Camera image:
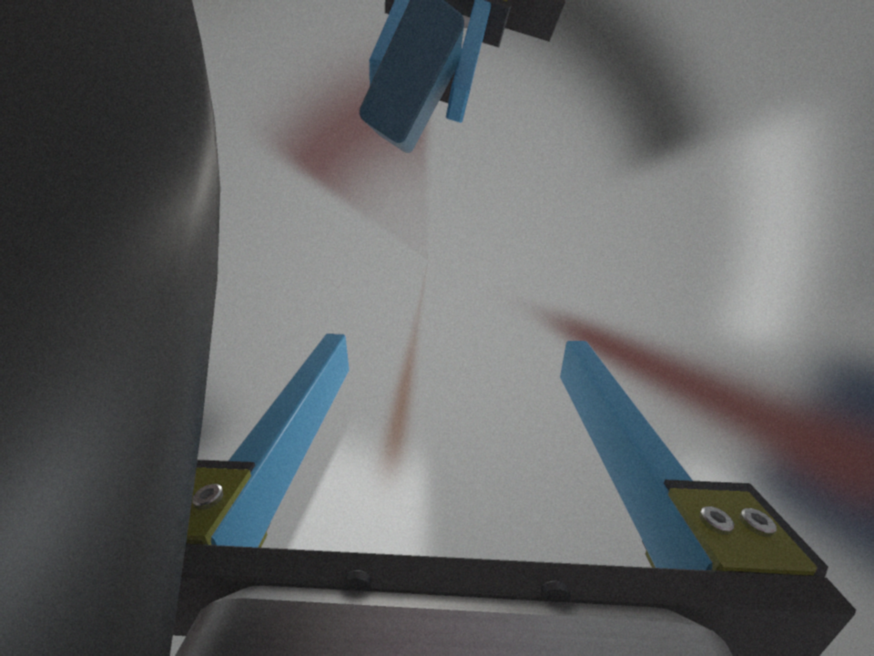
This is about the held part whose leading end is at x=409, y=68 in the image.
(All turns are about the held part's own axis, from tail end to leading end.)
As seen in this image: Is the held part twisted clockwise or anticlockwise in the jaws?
clockwise

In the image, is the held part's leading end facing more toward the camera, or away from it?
toward

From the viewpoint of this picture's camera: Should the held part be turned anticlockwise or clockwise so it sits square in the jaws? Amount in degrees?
anticlockwise, 17.5°

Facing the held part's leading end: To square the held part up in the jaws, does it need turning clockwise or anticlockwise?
anticlockwise
